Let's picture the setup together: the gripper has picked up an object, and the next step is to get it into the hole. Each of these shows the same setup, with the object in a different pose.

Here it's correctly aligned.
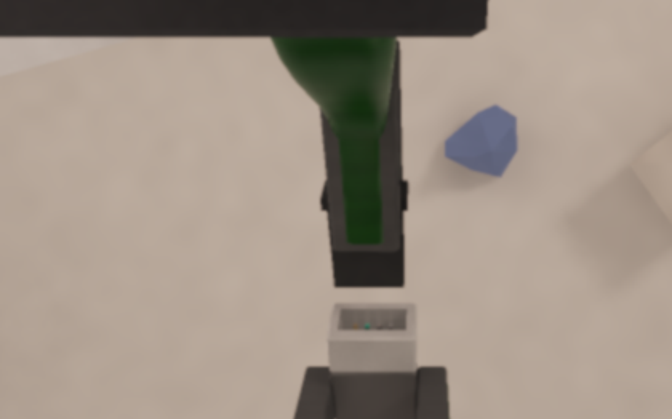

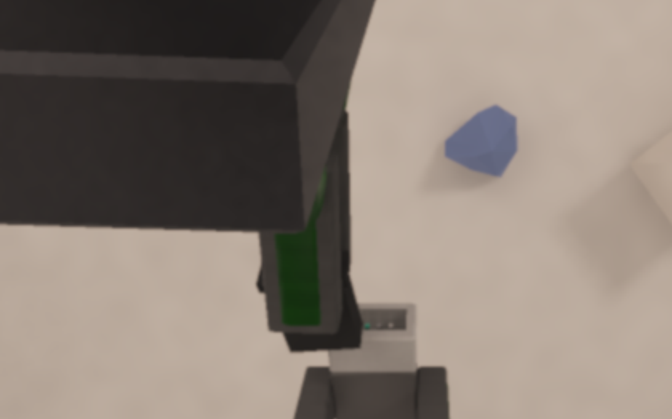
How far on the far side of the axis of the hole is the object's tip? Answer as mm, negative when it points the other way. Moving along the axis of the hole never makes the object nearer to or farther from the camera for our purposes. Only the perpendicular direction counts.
-5
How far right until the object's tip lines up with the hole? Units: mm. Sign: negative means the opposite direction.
7
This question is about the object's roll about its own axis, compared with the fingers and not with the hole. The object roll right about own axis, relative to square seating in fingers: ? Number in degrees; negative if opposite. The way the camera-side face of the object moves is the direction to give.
-1
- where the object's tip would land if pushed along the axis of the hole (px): (328, 347)

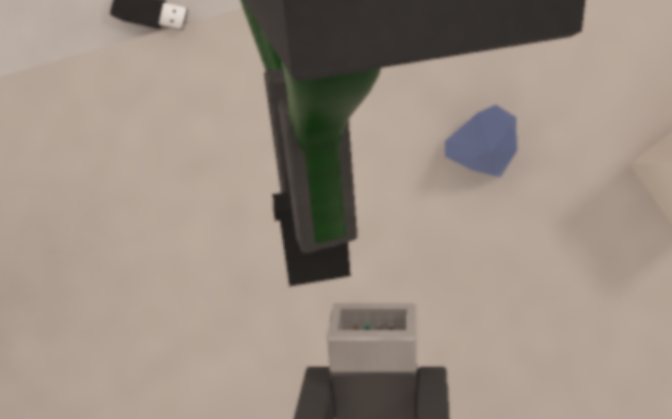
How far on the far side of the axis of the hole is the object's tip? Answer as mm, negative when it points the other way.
12
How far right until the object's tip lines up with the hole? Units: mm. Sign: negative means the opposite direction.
9
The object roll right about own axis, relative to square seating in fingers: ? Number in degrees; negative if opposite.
-9
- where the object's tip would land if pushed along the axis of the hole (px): (319, 277)

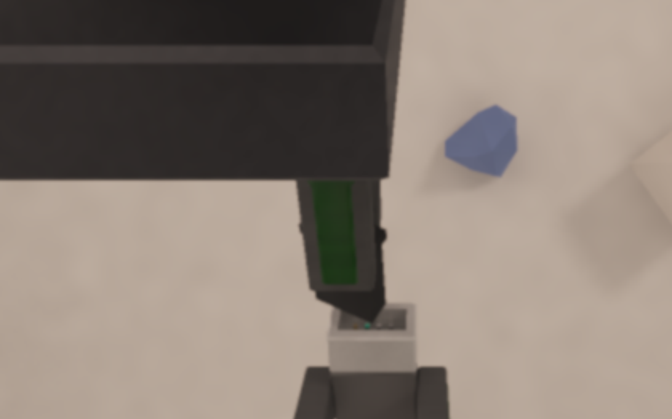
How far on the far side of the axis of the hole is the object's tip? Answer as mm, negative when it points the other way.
2
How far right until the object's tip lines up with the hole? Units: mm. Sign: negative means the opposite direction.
3
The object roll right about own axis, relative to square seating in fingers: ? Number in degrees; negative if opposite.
-27
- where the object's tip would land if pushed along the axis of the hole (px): (352, 314)
